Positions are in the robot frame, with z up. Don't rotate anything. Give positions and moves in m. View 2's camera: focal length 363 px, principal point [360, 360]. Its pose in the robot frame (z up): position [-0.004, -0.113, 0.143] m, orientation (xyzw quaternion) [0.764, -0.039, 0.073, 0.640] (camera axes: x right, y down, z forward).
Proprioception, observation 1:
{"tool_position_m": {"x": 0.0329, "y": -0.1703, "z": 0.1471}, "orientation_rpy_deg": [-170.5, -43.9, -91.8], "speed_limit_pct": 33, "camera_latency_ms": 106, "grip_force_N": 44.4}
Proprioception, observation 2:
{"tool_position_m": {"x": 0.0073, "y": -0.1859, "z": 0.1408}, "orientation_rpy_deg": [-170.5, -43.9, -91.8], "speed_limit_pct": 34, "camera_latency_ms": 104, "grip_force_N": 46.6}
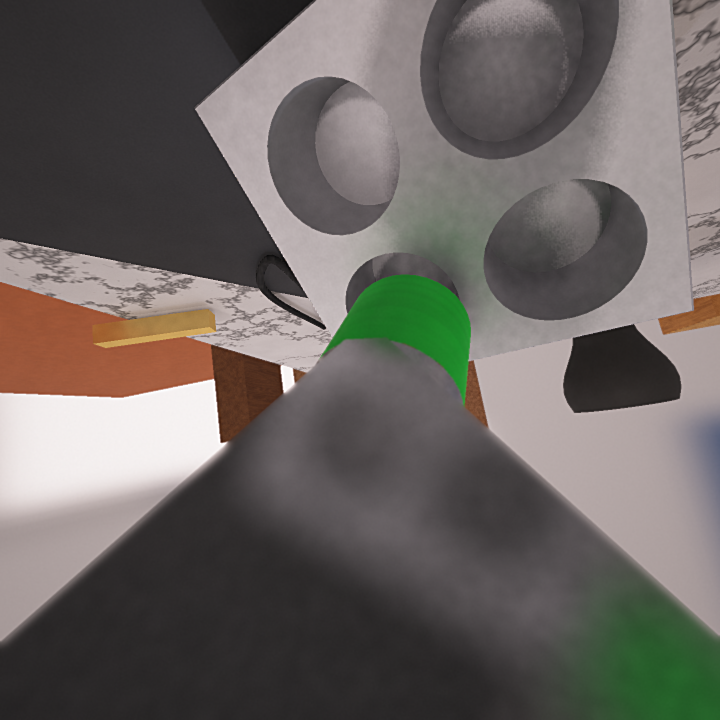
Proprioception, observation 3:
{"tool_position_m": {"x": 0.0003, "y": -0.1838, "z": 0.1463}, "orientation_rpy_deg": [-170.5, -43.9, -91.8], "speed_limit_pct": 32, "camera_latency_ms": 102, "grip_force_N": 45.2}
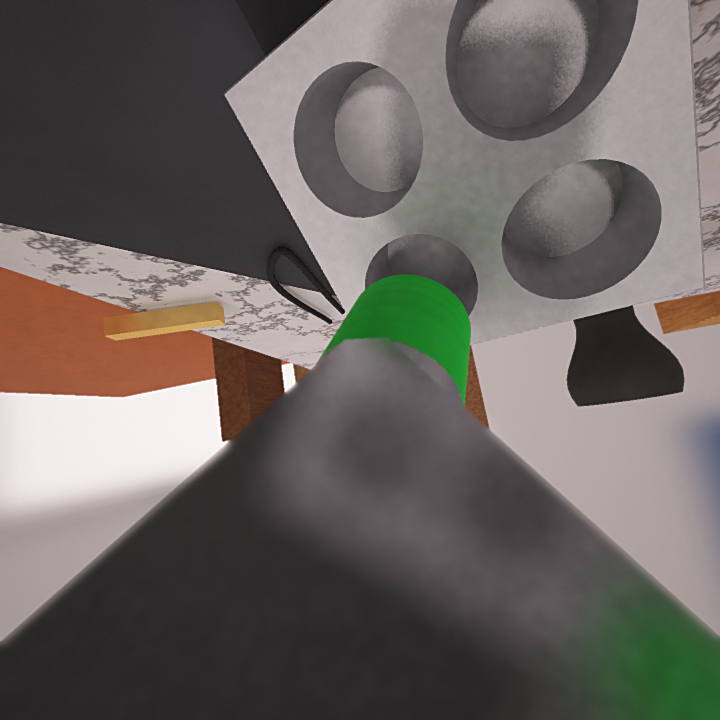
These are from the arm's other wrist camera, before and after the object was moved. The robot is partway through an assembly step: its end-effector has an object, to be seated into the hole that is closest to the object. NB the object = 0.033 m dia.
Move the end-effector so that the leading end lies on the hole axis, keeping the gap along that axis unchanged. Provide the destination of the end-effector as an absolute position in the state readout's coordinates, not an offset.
{"x": 0.0006, "y": -0.1805, "z": 0.1433}
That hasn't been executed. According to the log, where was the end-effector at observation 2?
{"x": 0.0073, "y": -0.1859, "z": 0.1408}
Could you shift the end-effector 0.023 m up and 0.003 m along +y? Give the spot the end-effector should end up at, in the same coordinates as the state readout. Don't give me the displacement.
{"x": 0.0003, "y": -0.1808, "z": 0.1693}
